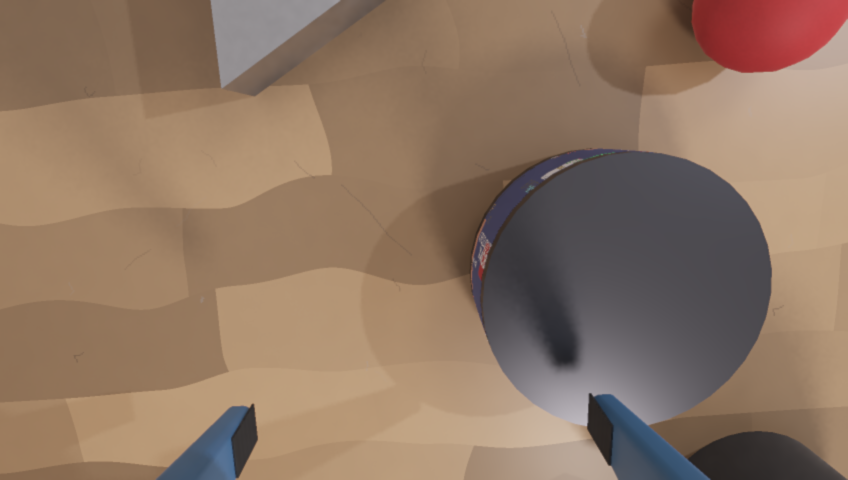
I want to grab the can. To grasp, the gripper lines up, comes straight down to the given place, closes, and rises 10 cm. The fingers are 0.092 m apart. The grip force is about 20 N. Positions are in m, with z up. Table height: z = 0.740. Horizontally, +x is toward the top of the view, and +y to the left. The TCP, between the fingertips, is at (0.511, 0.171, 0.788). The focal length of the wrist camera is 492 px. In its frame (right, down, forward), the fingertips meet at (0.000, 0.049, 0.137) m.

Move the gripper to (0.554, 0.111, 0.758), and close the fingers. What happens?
It's held firmly, and lifts cleanly.

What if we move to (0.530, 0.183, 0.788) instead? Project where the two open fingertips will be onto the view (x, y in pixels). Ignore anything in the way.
(208, 357) and (550, 346)

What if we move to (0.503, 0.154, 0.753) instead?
(337, 382) and (599, 374)

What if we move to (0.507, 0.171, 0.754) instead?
(288, 374) and (553, 366)
